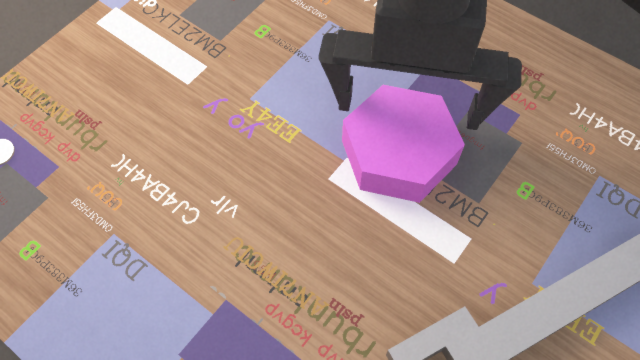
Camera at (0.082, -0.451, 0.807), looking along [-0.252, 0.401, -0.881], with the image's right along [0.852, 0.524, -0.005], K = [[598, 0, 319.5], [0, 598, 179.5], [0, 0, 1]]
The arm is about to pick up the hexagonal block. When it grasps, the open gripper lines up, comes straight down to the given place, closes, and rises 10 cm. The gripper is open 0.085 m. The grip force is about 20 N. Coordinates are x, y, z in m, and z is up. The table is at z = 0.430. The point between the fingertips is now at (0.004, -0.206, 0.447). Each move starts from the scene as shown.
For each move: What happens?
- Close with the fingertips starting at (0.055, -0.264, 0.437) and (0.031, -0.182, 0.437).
It slips out as the fingers close.
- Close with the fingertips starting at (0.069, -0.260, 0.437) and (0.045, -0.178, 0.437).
It slips out as the fingers close.
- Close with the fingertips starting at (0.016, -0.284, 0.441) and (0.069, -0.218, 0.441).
It slips out as the fingers close.
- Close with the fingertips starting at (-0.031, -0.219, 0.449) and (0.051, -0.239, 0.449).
It's held firmly, and lifts cleanly.
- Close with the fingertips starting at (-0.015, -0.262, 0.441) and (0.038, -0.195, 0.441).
It's held firmly, and lifts cleanly.
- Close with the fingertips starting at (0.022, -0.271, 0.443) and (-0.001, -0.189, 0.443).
It's held firmly, and lifts cleanly.
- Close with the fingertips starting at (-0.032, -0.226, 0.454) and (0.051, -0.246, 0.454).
It's held firmly, and lifts cleanly.
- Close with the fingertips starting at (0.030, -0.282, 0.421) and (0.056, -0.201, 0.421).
A finger hits the table on the way in.
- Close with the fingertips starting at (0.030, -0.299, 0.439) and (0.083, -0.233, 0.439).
The fingers miss it, and close on air.
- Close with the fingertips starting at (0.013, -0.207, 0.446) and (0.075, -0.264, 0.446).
A finger hits the hexagonal block on the way in.
